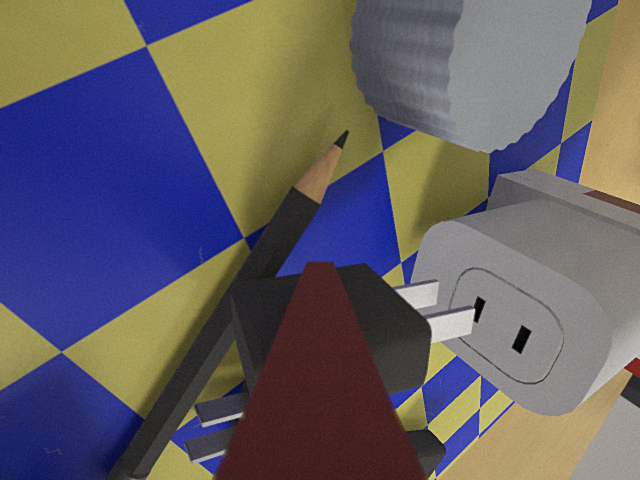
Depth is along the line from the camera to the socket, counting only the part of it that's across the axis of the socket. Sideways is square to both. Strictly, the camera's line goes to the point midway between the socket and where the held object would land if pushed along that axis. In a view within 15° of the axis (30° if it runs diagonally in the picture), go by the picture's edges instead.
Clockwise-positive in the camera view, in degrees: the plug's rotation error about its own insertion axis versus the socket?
-8°
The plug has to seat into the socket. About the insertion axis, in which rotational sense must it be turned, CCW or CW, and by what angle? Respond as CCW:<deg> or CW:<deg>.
CW:8
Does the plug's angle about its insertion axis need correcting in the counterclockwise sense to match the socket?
No.
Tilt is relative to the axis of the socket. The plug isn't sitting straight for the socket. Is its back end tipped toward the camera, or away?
Away
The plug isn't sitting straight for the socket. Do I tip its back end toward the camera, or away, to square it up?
Toward
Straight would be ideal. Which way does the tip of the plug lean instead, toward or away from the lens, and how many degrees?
Toward the lens, 12°
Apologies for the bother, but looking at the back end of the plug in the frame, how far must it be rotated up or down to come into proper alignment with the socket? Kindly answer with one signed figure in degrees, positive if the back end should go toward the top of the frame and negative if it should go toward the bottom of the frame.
-10°
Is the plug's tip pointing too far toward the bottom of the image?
Yes
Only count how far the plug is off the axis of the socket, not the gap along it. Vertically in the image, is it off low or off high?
High
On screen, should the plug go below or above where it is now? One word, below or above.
below
